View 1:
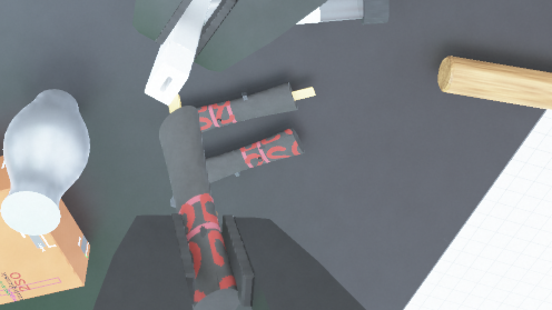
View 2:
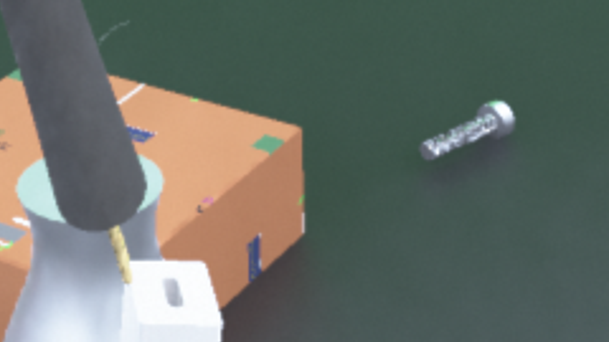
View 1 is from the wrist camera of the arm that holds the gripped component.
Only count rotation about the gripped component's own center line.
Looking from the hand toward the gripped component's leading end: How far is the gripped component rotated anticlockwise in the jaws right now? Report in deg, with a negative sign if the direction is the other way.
-22
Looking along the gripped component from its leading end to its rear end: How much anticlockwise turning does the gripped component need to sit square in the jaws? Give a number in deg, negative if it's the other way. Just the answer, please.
-22
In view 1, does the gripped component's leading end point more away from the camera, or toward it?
away
